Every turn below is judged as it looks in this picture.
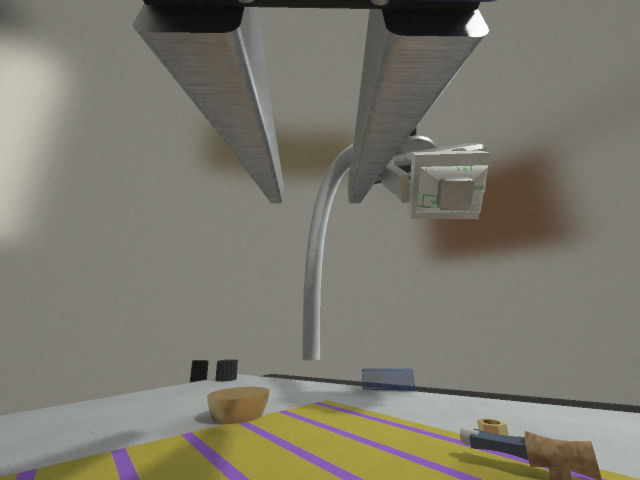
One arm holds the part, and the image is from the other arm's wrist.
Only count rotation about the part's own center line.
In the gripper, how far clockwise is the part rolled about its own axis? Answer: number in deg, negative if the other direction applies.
7
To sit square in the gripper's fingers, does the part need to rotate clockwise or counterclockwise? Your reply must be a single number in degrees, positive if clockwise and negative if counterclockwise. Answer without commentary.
-7
